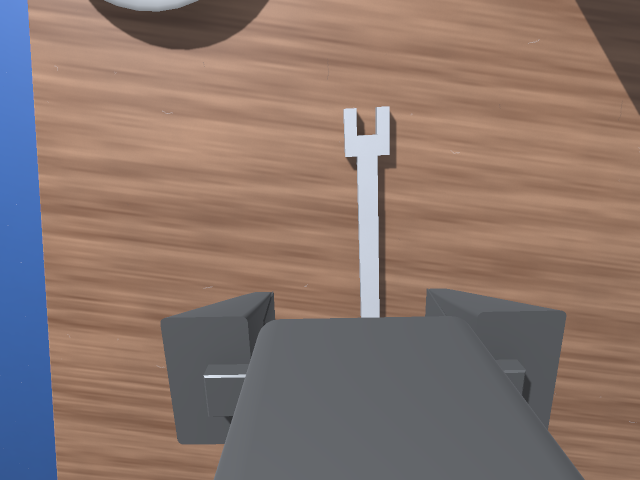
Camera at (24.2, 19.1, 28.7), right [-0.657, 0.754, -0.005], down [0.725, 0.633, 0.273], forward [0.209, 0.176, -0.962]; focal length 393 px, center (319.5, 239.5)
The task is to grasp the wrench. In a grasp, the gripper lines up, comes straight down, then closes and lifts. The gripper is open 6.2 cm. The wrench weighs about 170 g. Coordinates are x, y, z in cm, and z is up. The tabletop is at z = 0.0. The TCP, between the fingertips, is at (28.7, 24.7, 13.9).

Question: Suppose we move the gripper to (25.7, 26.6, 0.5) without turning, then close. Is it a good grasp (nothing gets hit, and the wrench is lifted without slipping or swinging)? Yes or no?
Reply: Yes
